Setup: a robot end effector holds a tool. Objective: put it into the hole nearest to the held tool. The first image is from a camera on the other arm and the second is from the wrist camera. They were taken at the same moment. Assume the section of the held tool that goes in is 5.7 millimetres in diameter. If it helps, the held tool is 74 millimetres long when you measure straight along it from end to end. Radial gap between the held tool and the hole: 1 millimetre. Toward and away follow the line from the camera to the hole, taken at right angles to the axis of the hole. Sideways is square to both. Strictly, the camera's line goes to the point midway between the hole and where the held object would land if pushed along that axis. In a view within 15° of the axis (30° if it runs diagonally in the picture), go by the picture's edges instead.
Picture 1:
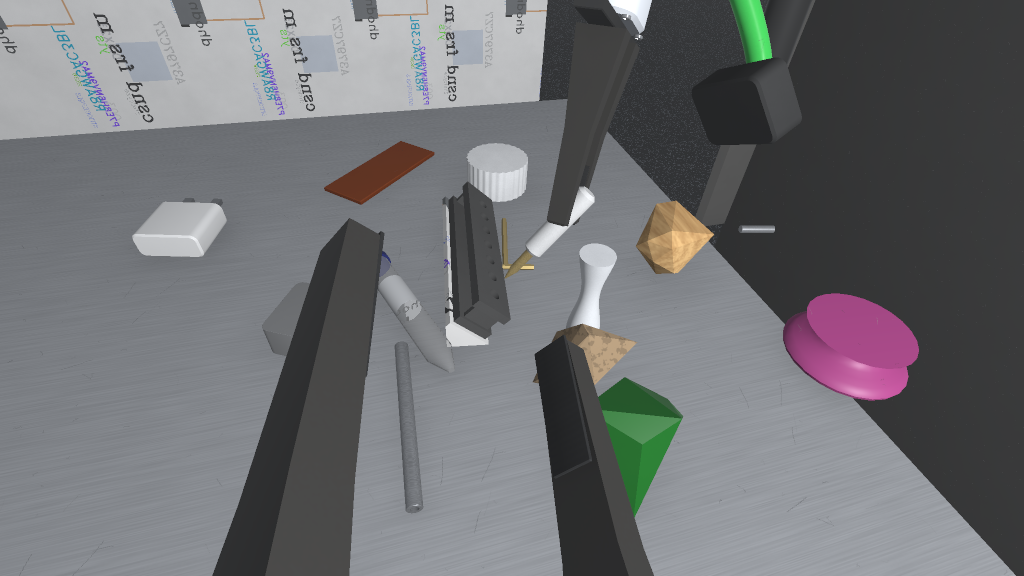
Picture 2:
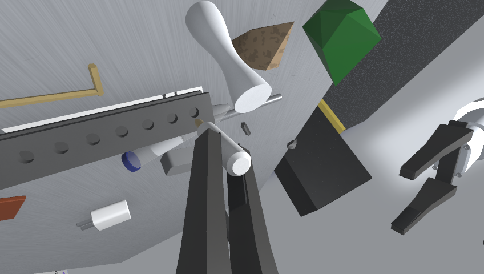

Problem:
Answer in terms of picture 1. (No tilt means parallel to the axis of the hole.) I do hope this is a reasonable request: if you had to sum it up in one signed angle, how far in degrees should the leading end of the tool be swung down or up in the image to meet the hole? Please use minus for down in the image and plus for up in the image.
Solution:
+6°
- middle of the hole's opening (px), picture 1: (494, 294)
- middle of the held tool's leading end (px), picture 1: (504, 278)
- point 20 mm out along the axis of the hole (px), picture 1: (517, 275)
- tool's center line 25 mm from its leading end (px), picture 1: (531, 251)
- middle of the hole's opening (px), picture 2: (194, 112)
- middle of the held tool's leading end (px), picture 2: (195, 119)
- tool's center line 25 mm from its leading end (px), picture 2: (206, 130)
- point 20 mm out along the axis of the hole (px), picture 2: (203, 117)
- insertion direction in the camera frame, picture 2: [-0.49, -0.26, 0.83]
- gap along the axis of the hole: 11.7 mm
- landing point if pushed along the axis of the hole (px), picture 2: (190, 116)
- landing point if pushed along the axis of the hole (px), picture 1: (492, 288)
